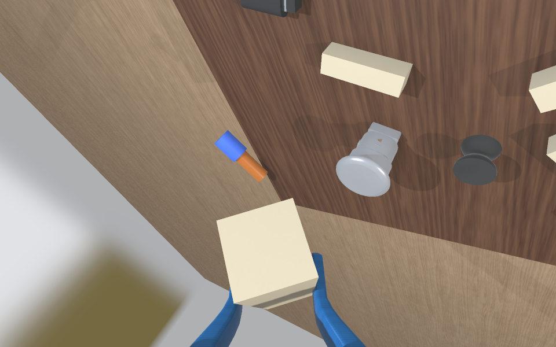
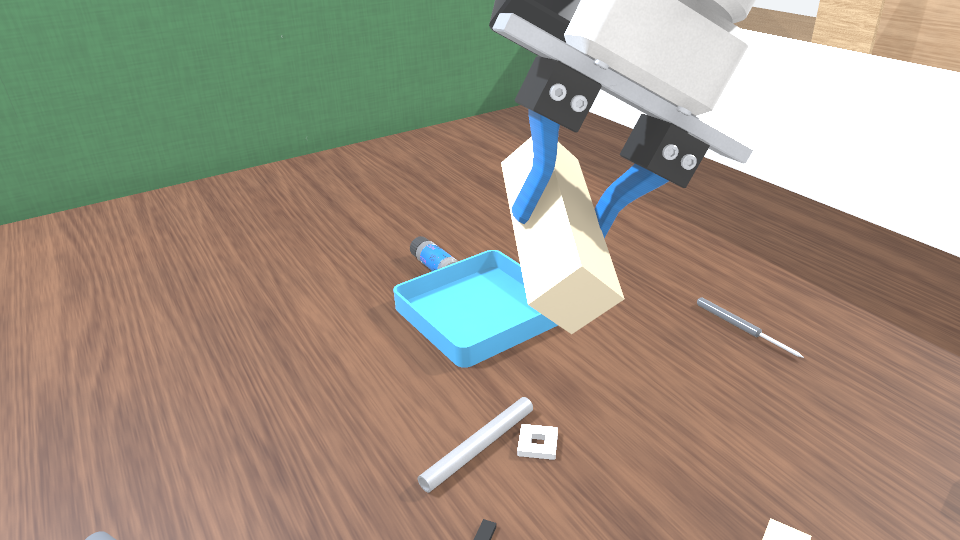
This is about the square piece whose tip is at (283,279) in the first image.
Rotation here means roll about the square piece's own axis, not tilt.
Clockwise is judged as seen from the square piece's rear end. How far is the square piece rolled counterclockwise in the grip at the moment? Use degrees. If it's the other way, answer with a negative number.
+16

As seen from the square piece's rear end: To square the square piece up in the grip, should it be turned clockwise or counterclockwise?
Clockwise
